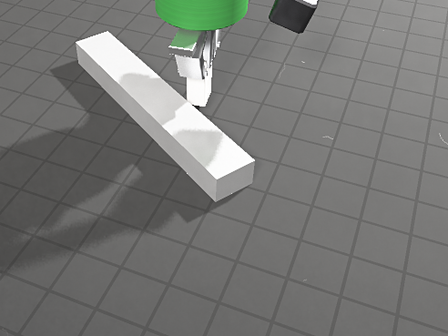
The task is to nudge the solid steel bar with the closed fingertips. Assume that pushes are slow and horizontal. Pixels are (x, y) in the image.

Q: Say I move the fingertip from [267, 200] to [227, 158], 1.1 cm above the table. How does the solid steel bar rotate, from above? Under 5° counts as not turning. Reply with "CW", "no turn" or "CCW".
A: no turn
